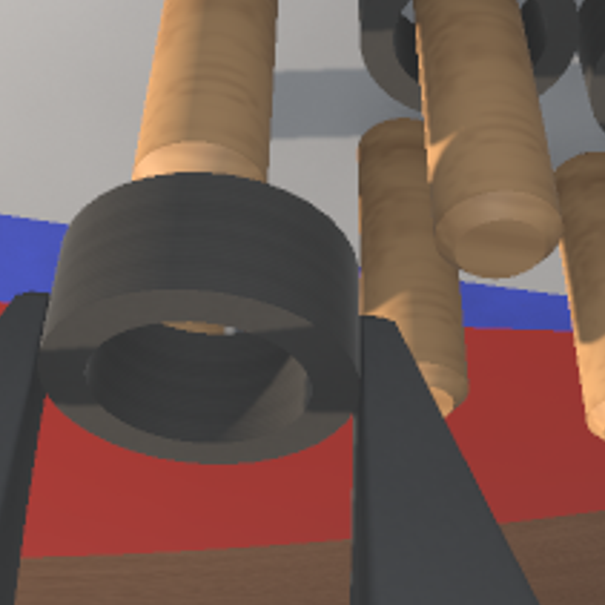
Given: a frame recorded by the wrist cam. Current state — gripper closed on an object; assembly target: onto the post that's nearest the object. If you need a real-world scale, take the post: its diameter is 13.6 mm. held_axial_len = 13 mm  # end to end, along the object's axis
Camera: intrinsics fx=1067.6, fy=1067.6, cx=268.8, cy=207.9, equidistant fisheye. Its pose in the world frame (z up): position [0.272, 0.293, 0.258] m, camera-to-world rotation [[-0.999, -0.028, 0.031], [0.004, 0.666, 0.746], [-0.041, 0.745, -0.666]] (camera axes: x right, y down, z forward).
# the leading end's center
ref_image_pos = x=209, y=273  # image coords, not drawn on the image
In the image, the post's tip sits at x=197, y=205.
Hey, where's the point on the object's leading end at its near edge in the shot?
x=221, y=171

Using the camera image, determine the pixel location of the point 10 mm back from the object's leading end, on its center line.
x=199, y=363

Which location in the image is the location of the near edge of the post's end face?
x=200, y=172

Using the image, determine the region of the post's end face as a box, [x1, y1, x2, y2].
[148, 171, 245, 236]

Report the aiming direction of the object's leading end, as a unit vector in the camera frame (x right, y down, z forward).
[0.04, -0.74, 0.67]

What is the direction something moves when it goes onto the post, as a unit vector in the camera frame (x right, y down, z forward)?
[0.04, -0.75, 0.67]

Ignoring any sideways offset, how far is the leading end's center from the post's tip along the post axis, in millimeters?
8 mm

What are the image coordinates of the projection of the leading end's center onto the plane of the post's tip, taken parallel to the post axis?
x=215, y=207

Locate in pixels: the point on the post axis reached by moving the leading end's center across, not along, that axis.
x=189, y=271

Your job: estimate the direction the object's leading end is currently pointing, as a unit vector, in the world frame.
[0.00, 0.00, -1.00]

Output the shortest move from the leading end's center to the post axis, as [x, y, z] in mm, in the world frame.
[1.8, -0.2, 0.0]

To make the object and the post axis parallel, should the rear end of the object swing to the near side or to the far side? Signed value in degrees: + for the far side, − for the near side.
0

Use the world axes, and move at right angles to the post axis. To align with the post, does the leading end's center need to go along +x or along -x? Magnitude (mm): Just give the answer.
2 mm +x

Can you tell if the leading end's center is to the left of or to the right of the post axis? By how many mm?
2 mm right

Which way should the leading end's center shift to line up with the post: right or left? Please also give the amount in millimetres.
2 mm left
